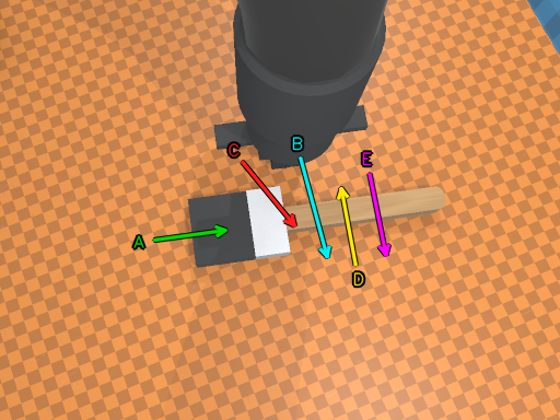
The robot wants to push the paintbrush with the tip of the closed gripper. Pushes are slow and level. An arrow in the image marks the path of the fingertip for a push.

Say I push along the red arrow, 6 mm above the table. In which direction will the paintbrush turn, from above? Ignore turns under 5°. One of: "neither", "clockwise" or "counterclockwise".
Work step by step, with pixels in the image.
The push goes from (242, 162) to (294, 225).
In the image, it goes mostly down.
The center of mass is at (288, 220).
The push's line passes through the center of mass.
Pushing down, through the center of mass, slides it with almost no turn.
Answer: neither
